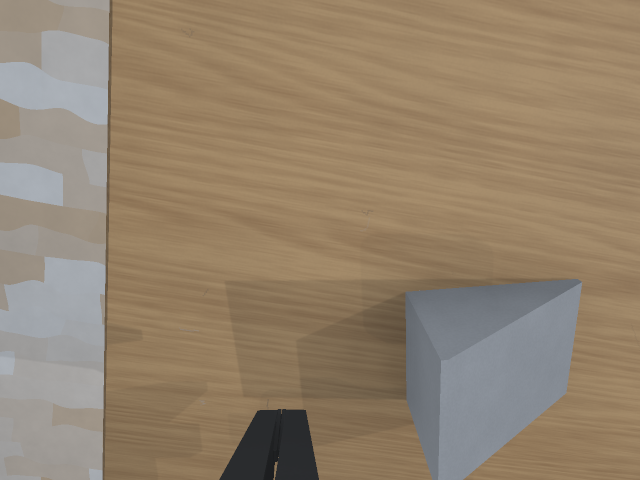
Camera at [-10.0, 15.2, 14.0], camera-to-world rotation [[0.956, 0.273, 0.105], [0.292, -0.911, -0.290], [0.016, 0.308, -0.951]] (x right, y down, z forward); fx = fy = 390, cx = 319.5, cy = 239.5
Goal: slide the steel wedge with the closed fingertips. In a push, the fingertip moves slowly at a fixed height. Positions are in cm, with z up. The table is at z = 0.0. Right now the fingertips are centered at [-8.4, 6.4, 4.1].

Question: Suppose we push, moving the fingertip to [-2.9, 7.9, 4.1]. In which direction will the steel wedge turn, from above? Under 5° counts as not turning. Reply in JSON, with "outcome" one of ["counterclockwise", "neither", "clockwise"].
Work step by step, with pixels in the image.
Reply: The push goes from [282, 414] to [463, 417].
In the image, it goes mostly right.
The center of mass is at [478, 367]. Projected to the push's height, it's at [511, 417].
The push's line passes through the center of mass.
Pushing right, through the center of mass, slides it with almost no turn.
Answer: {"outcome": "neither"}
